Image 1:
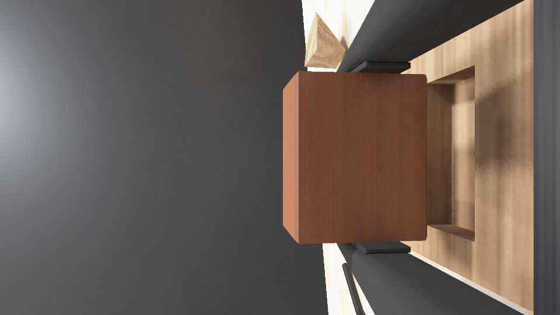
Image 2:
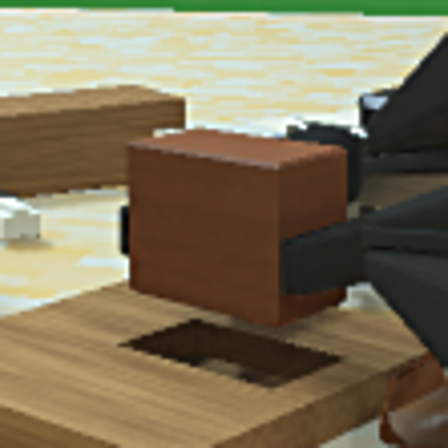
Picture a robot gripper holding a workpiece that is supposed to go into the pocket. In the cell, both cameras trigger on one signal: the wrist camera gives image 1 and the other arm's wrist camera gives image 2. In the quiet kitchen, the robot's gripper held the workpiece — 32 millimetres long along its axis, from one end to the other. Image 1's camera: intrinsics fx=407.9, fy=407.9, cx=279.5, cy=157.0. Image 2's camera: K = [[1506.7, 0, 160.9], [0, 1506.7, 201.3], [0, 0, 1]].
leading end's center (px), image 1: (408, 157)
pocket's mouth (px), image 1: (447, 154)
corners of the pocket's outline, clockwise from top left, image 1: (425, 83), (474, 65), (474, 242), (425, 225)
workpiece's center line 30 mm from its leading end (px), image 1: (296, 157)
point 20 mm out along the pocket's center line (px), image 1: (375, 153)
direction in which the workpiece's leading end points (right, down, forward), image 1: [0.99, 0.00, 0.12]
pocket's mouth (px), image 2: (230, 351)
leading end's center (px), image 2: (236, 298)
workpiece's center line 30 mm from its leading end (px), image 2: (235, 154)
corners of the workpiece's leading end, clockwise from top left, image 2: (135, 292), (200, 272), (340, 305), (277, 328)
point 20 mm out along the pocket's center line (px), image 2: (229, 257)
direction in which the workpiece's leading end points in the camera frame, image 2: [0.02, 0.98, 0.22]
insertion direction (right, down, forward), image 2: [0.02, 0.97, 0.22]
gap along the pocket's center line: 11.2 mm
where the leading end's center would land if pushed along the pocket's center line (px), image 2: (236, 351)
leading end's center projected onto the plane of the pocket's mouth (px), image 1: (449, 157)
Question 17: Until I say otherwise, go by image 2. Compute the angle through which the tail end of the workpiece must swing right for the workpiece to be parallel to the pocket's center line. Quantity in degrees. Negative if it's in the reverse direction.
0
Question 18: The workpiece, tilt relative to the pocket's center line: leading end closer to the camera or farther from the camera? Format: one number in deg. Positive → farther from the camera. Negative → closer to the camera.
0
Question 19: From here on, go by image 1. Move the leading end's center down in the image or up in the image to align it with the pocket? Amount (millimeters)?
up, 0.9 mm
